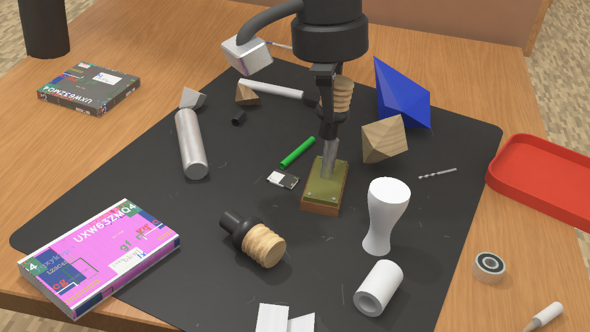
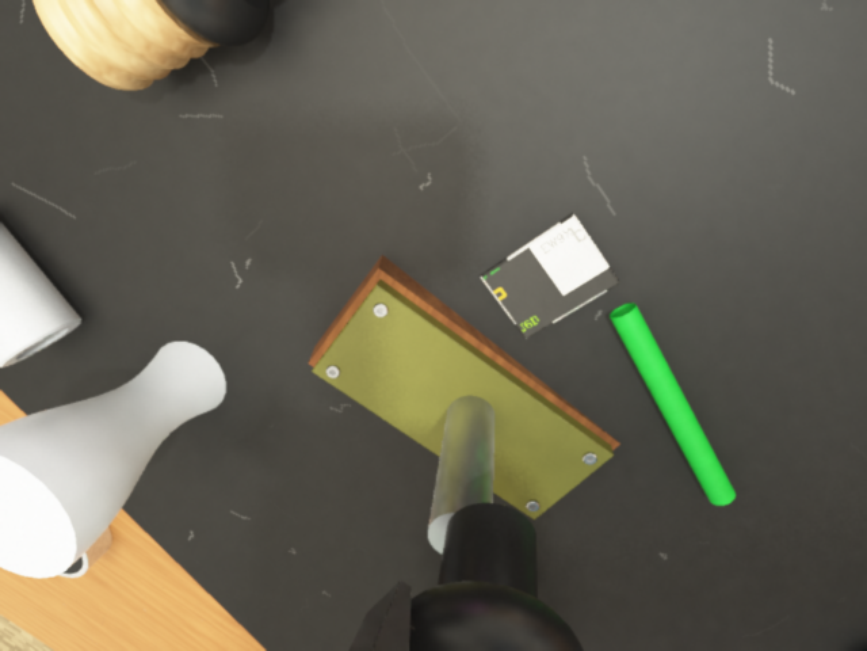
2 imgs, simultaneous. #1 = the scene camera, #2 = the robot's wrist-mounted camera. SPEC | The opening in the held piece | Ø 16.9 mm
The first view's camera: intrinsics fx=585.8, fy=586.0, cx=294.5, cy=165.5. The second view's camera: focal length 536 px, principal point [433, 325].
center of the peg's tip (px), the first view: [332, 139]
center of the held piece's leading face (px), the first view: [327, 135]
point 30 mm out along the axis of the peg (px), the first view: [336, 115]
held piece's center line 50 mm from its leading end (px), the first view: [336, 96]
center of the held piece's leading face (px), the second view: [491, 534]
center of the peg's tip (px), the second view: [459, 536]
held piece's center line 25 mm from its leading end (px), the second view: [484, 636]
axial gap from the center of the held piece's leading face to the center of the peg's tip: 0.7 mm
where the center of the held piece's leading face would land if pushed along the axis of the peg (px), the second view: [491, 532]
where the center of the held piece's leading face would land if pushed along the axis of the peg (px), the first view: [327, 136]
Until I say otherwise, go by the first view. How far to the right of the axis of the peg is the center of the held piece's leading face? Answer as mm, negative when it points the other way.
-6.1
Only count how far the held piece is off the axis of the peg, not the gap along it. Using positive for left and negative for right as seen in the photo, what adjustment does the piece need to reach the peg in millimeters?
-6.1 mm
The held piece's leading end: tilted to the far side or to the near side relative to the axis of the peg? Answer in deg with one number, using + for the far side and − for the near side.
0.2
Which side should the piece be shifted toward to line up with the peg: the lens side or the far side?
the lens side
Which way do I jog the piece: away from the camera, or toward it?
toward
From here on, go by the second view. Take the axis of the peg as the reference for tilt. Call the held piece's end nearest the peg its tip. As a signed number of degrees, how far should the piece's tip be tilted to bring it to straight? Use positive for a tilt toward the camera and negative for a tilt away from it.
-2.3°
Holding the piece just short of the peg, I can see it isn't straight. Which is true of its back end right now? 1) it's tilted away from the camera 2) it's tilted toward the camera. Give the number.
1
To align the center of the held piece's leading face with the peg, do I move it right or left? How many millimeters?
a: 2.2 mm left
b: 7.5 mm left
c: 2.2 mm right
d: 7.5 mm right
b
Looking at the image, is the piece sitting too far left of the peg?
No
